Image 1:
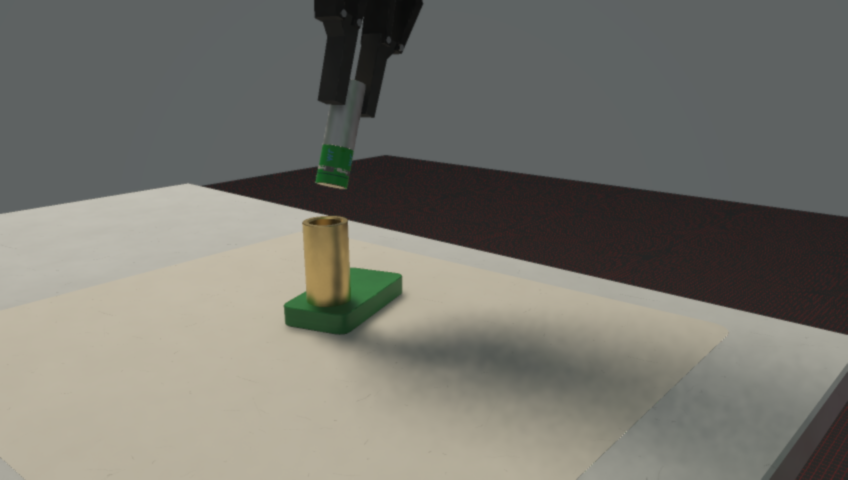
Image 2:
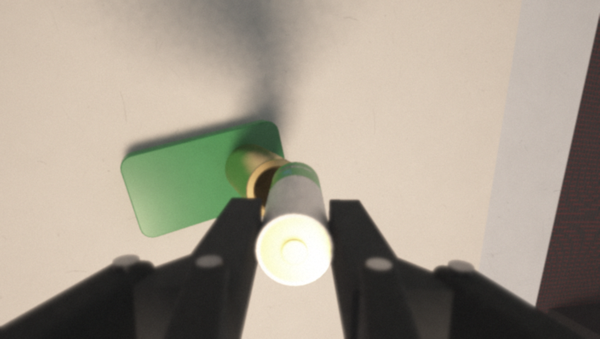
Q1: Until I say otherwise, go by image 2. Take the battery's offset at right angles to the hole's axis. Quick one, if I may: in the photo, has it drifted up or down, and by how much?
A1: Up, 8.0 mm
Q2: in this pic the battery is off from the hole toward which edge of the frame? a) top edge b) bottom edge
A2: a
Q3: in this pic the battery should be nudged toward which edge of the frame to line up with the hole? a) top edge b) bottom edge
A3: b
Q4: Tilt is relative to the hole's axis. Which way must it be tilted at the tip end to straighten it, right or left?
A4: left
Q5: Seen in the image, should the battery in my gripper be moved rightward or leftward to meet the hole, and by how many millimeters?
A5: Leftward, 0.9 mm
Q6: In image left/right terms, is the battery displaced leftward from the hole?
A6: No
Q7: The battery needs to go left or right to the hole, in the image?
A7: Left
